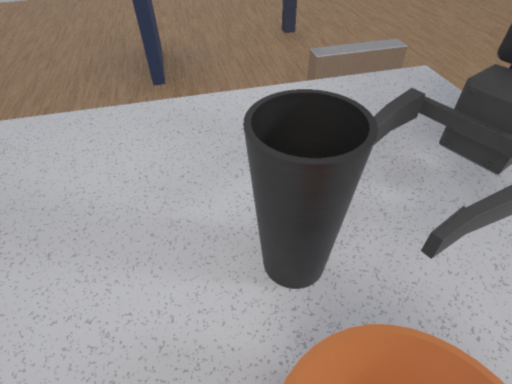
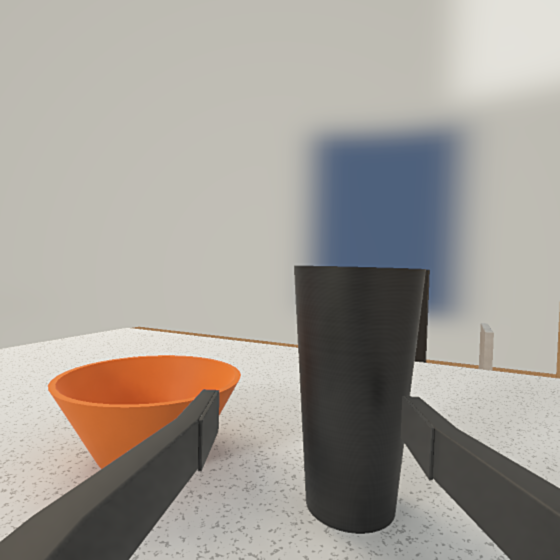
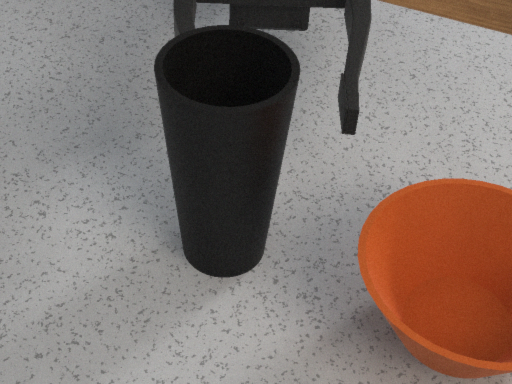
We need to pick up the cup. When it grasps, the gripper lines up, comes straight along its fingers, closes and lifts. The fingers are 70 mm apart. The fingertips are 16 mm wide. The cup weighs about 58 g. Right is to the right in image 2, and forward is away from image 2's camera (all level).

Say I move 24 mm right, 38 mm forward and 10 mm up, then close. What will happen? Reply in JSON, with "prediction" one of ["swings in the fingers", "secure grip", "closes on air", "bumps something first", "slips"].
{"prediction": "secure grip"}

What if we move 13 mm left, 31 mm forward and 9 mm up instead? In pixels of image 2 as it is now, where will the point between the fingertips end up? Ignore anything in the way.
(276, 369)

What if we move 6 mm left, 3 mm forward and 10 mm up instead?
(295, 384)
